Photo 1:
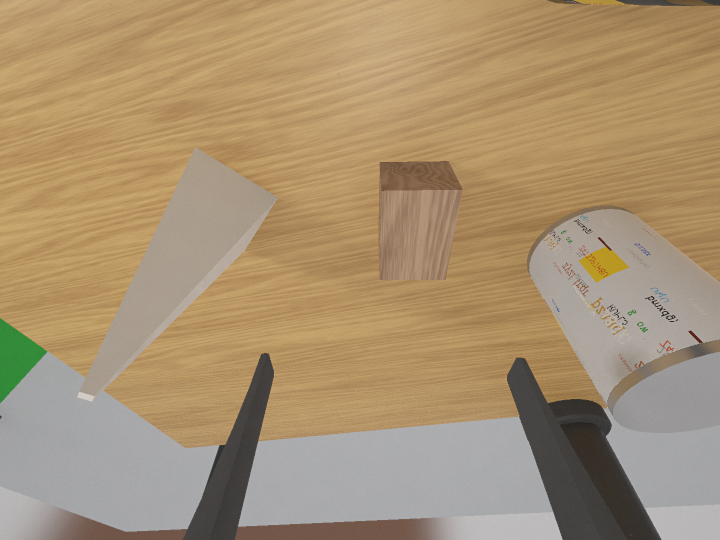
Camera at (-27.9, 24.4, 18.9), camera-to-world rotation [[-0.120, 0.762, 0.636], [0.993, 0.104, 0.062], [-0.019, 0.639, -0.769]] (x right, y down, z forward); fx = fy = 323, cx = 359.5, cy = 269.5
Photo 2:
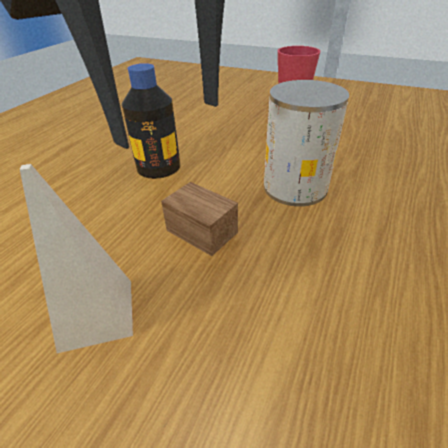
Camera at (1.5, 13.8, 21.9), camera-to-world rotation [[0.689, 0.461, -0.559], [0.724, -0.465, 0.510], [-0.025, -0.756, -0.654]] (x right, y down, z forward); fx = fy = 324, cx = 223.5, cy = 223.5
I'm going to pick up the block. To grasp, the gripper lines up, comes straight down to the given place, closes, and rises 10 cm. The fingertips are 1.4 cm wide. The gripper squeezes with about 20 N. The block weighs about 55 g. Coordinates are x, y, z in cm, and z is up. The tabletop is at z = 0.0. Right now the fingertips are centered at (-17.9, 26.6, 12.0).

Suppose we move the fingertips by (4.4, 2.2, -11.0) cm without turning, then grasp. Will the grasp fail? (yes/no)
yes

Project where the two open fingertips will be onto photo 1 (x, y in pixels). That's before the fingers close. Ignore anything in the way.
(341, 268) and (463, 270)

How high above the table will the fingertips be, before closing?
1.0 cm

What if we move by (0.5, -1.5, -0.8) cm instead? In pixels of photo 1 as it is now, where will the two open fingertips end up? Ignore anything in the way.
(237, 348) and (461, 352)

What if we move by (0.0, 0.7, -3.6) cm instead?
(305, 295) and (499, 298)

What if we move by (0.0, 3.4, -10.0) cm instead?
(365, 226) and (509, 227)

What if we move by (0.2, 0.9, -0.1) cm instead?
(295, 365) and (531, 369)
